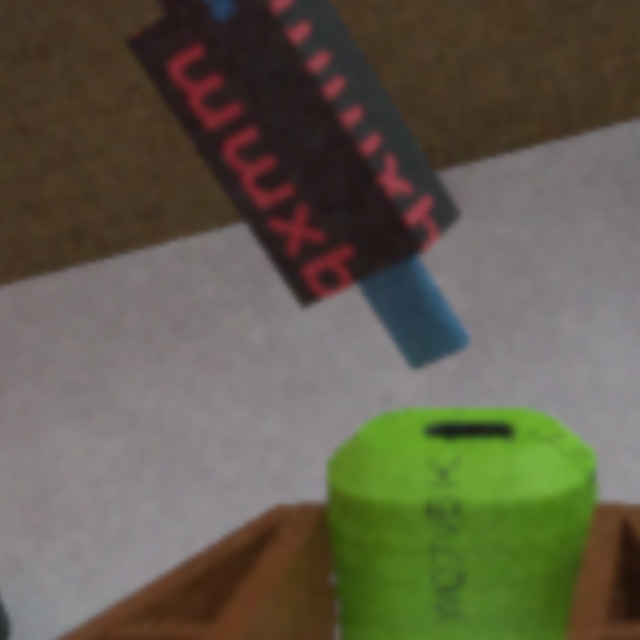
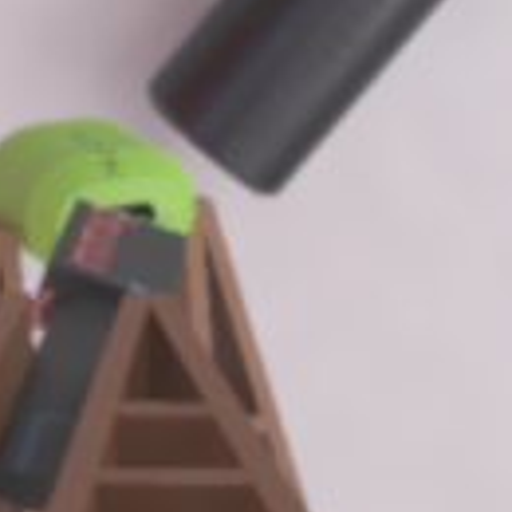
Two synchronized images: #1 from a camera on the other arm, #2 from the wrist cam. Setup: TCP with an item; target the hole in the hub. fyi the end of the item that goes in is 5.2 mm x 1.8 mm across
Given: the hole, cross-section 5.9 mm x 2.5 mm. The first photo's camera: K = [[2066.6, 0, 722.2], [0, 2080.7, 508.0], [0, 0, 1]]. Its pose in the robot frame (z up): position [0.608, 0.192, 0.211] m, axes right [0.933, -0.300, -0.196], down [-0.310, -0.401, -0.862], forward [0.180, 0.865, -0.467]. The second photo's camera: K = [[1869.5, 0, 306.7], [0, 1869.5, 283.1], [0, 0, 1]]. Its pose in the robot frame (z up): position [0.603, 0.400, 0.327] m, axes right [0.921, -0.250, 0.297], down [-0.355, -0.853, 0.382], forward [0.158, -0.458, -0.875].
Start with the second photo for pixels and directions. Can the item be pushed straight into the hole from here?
Not yet. Swing the item's back end 29 degrees right, pivoting on its tip. Twist it 19 degrees counterclockwise, as seen from its back end. Shift the item 1.7 mm right and 1.3 mm down in the image. Then push it straight in.
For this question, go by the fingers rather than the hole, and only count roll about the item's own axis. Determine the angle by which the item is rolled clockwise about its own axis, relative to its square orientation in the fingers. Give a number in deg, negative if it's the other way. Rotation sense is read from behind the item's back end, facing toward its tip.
+19
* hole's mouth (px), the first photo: [469, 429]
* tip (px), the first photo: [441, 356]
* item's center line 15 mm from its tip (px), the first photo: [321, 166]
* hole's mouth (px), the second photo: [127, 218]
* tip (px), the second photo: [131, 222]
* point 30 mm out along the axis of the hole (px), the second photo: [263, 310]
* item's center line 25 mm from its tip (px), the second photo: [103, 303]
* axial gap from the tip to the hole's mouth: 4.9 mm
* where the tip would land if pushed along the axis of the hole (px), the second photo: [111, 209]
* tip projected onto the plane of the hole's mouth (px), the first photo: [446, 422]
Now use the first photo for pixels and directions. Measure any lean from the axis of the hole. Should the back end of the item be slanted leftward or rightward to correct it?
It should be slanted rightward.
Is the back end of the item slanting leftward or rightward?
It slants leftward.
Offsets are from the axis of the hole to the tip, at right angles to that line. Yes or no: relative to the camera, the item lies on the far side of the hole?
Yes
